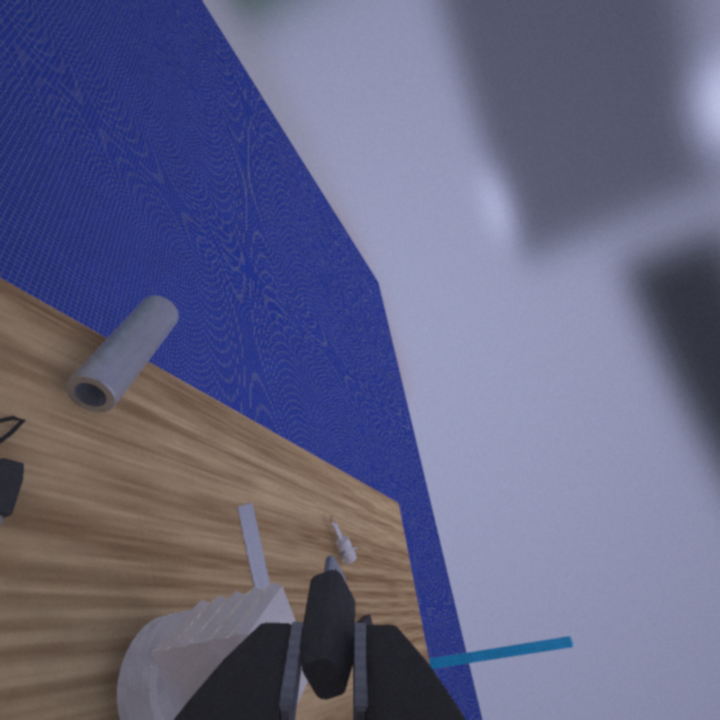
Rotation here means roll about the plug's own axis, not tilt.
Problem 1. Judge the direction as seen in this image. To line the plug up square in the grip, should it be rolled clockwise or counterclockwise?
Clockwise
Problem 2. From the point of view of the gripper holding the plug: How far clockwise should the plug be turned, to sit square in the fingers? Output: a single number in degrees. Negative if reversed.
+26
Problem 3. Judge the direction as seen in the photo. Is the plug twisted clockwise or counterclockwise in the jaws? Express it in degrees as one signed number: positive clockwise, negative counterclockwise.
-26
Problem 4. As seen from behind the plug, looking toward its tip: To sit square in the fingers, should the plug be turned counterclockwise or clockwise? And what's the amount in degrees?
26° clockwise
